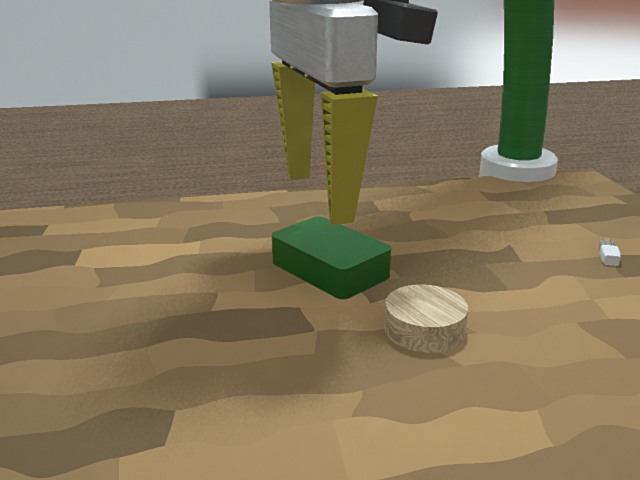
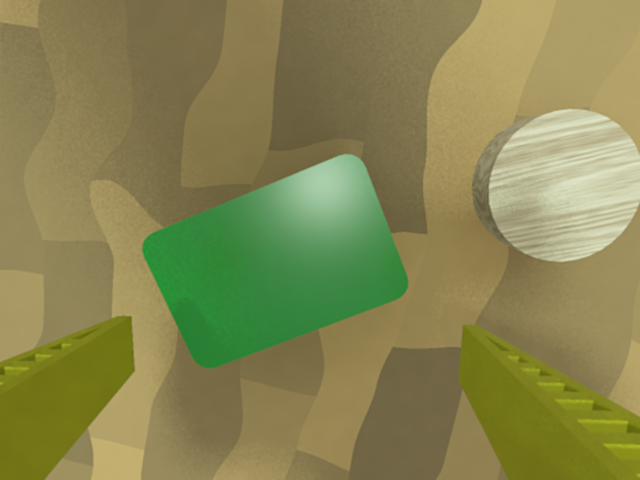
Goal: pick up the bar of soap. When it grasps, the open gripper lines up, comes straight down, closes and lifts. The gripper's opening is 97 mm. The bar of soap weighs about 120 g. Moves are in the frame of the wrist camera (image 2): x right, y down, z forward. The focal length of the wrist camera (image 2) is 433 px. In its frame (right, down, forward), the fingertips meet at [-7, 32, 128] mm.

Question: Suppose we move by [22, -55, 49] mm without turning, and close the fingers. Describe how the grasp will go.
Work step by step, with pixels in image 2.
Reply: Open fingertips: [238, 181] and [476, 185]
Their height above the table: 14 mm
Way in: a finger hits the bar of soap at [220, 204].
Answer: A finger hits the bar of soap on the way in.
